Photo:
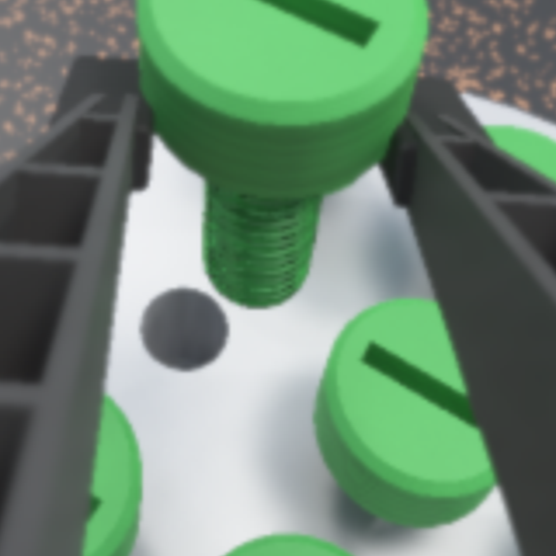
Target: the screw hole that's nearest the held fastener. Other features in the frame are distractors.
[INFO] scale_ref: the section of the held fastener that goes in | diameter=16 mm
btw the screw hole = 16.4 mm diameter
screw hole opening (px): [184, 327]
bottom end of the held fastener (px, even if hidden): [255, 261]
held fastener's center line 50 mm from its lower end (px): [277, 45]
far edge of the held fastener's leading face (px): [260, 217]
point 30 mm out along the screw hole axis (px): [192, 243]
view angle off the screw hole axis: 26 degrees
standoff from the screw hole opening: 44 mm
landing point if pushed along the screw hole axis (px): [232, 388]
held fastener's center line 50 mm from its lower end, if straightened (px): [297, 33]
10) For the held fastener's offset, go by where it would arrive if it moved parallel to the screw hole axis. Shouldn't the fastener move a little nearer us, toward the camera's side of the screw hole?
No
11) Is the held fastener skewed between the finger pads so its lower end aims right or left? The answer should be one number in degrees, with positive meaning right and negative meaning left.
+3
